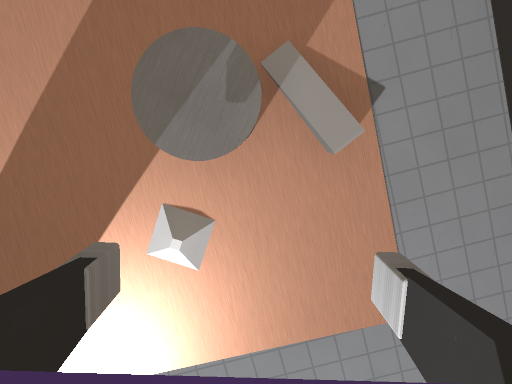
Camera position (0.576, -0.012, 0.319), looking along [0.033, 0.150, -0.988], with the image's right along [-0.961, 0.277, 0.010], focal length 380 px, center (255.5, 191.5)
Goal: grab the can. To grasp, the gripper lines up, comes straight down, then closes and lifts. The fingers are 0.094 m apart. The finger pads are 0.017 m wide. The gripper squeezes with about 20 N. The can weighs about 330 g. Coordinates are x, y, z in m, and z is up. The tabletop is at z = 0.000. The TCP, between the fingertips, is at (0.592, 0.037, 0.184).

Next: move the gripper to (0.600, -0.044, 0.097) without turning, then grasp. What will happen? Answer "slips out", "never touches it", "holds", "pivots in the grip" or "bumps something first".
holds

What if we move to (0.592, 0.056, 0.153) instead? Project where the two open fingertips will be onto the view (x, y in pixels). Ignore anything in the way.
(157, 281) and (360, 288)

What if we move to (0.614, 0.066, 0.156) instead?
(117, 316) and (322, 323)

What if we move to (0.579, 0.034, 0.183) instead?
(153, 249) and (403, 258)

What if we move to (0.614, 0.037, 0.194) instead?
(49, 295) and (319, 304)
